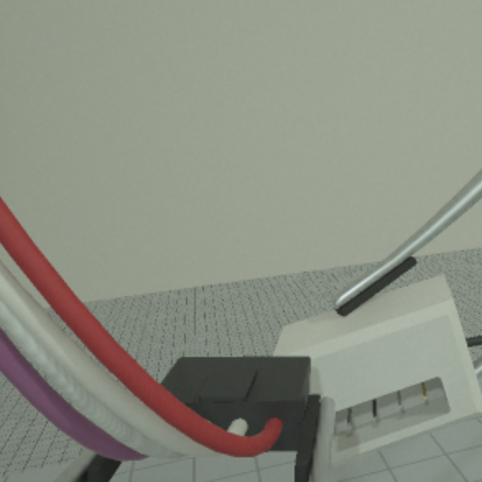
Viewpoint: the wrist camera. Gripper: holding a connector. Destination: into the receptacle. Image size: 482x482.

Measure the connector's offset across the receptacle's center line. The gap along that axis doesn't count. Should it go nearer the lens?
No
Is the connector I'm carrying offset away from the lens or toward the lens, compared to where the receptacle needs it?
It's offset toward the lens.
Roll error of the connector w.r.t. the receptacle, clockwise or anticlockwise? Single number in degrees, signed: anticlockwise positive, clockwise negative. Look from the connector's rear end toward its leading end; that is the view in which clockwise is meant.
-19
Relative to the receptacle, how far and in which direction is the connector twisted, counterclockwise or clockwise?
It's twisted 19° clockwise.
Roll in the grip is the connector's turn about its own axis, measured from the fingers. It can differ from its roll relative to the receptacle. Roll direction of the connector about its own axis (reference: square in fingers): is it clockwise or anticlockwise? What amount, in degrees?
0°
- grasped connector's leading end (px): (244, 376)
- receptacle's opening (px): (387, 414)
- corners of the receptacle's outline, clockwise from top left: (322, 416), (440, 375), (451, 412), (333, 453)
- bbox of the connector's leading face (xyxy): [176, 355, 311, 398]
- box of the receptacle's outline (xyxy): [322, 375, 451, 453]
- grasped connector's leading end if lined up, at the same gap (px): (388, 430)
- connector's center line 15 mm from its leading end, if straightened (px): (229, 411)
